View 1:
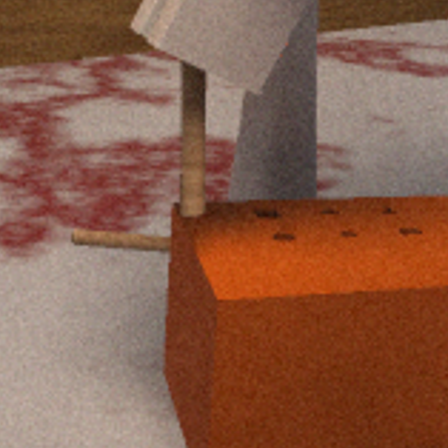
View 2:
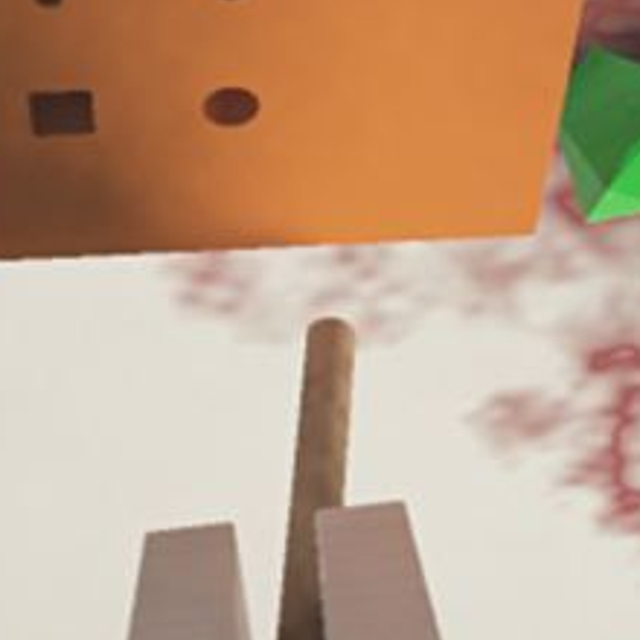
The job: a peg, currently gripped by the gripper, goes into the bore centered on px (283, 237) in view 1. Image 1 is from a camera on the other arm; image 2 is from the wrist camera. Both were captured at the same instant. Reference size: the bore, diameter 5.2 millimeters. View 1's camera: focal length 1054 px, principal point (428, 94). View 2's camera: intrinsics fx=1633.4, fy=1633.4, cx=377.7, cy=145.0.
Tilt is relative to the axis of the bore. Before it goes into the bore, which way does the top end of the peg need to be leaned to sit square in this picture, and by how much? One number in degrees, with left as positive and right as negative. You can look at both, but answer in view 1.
-3°
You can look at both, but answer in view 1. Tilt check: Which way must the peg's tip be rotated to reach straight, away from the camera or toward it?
The tip must be rotated 9° away from the camera.
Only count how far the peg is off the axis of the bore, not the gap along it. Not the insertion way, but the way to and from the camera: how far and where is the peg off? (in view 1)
13.9 mm too close to the camera
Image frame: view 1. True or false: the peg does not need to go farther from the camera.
False
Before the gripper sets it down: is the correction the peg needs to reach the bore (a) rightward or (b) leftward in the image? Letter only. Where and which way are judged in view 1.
a
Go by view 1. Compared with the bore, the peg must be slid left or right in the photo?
Right
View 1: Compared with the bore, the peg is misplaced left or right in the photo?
Left
